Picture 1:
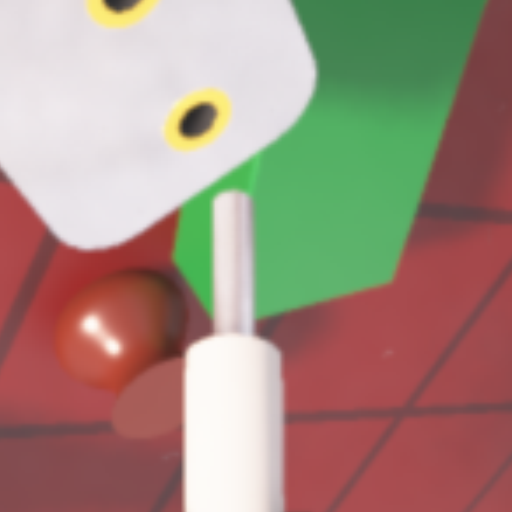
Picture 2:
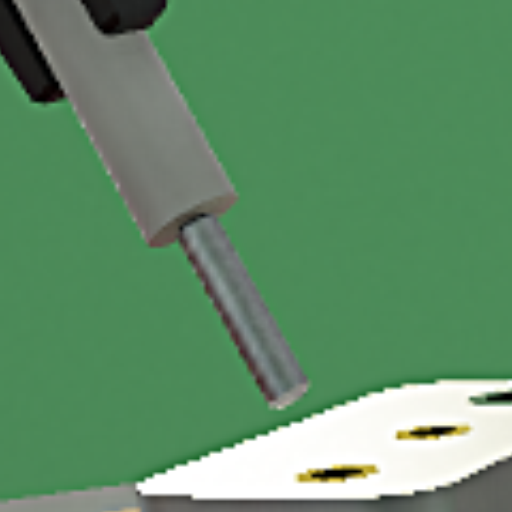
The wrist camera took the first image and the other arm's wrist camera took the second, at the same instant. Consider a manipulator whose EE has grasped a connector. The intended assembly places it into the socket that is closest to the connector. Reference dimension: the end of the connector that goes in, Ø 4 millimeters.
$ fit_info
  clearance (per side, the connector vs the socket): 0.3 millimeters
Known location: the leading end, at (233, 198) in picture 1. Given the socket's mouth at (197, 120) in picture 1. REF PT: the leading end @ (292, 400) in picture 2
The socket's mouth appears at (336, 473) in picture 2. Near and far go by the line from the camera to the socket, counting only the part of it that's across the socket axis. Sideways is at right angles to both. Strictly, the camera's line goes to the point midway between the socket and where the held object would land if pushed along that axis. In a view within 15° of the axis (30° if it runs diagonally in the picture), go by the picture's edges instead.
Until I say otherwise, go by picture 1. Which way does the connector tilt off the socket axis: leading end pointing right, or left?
Right
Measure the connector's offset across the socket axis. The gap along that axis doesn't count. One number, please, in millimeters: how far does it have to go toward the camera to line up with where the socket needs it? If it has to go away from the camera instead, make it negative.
+4 mm
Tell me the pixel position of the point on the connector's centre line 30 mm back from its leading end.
(234, 474)
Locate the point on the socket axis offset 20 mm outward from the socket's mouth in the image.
(295, 258)
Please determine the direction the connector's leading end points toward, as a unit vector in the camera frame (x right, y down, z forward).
[-0.02, -0.94, 0.34]
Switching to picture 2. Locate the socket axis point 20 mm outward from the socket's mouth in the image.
(315, 243)
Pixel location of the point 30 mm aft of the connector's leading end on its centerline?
(129, 106)
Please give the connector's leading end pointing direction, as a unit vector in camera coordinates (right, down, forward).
[0.50, 0.82, -0.27]
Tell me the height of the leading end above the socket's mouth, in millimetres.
7 mm
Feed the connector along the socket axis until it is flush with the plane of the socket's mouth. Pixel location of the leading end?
(300, 484)
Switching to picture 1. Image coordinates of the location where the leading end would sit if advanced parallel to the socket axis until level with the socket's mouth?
(201, 152)
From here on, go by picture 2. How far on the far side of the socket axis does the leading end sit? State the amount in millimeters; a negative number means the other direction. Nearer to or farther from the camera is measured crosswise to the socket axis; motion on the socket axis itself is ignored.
-3
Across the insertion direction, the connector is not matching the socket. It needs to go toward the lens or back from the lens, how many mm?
Back from the lens, 3 mm.
